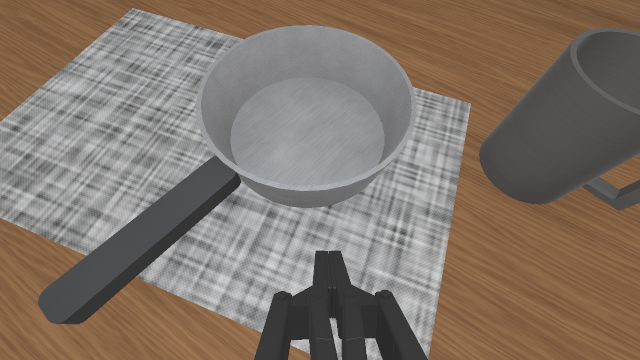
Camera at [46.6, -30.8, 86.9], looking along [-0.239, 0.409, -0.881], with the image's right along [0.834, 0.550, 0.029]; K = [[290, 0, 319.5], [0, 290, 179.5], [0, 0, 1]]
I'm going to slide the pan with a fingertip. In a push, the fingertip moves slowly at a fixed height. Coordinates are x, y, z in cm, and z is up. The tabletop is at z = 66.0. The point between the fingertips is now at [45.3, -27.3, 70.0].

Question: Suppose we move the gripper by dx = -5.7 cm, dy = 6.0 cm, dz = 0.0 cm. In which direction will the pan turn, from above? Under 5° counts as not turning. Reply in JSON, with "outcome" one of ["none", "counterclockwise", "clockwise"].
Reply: {"outcome": "none"}
